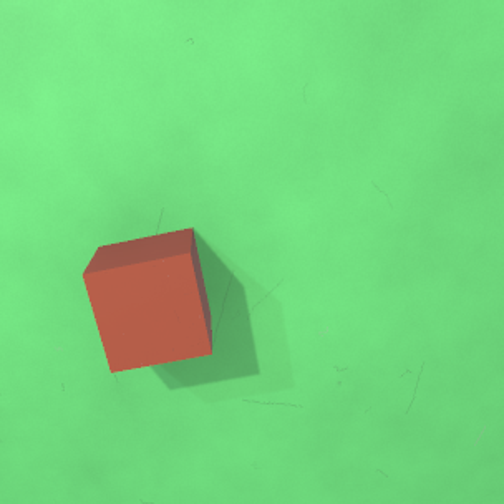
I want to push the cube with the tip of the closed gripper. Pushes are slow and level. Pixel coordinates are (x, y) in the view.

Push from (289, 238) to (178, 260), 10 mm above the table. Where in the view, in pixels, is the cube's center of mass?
(152, 298)

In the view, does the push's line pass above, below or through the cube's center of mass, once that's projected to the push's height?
Above it

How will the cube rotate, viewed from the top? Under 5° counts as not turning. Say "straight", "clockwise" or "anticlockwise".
anticlockwise
